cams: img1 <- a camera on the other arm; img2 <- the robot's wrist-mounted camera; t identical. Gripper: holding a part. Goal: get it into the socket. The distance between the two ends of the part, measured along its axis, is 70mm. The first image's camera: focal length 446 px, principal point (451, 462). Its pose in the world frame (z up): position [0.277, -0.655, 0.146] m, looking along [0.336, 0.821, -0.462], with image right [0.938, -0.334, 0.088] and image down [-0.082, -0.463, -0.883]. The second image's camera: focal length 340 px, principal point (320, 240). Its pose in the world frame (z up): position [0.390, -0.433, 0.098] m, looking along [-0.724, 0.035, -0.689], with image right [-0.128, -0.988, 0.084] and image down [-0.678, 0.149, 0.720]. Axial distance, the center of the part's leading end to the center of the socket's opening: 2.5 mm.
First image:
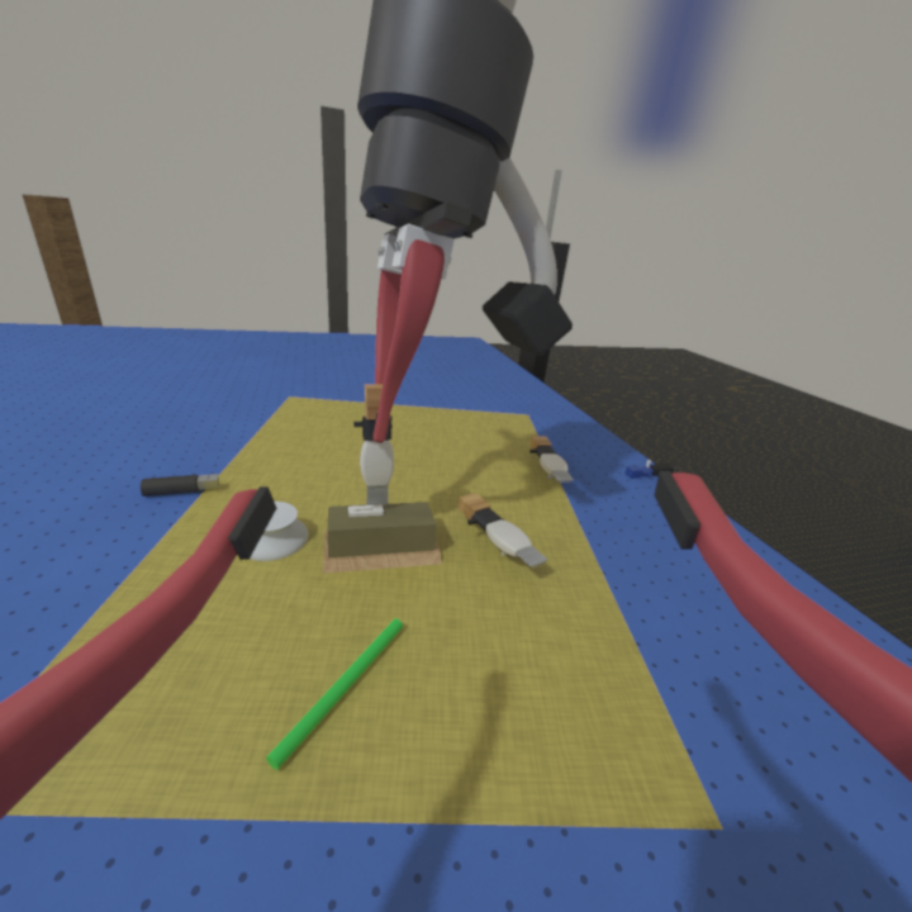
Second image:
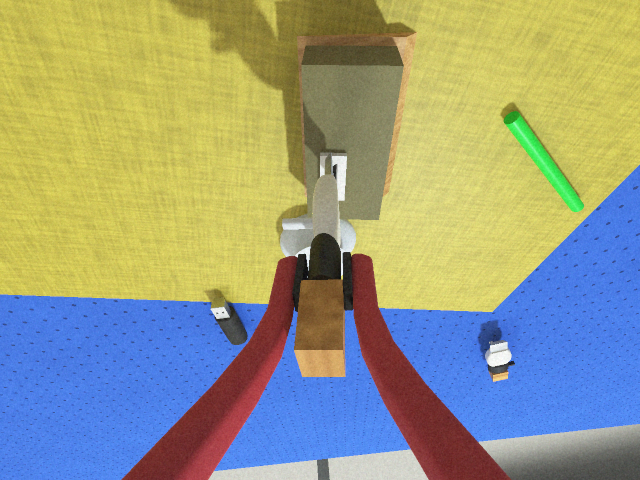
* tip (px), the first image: (377, 503)
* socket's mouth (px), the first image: (365, 509)
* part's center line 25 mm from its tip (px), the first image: (377, 464)
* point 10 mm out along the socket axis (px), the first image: (365, 493)
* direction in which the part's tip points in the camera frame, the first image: [-0.06, 0.94, 0.35]
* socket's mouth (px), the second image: (332, 179)
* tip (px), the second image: (329, 167)
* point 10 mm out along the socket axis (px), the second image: (332, 196)
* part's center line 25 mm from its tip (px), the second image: (327, 216)
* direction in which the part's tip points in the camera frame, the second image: [0.04, -0.72, 0.69]
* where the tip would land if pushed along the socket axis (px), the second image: (329, 163)
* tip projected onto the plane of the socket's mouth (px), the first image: (377, 507)
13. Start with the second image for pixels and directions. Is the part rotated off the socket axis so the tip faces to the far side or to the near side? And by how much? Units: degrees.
0 deg
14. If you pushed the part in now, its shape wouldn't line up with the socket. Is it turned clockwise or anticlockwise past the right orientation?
It's turned anticlockwise past it.
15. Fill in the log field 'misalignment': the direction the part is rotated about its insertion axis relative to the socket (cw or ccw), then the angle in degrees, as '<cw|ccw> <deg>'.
ccw 5
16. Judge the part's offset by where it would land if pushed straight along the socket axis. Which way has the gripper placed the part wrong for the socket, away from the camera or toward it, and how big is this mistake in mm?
Toward the camera, 6.7 mm.
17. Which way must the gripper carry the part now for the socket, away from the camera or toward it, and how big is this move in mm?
Away from the camera, 6.7 mm.
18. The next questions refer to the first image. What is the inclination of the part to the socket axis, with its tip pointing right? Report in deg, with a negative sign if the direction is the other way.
0
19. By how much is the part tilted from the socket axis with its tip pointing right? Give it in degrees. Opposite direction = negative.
0
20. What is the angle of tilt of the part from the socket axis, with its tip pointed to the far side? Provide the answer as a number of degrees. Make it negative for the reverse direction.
0
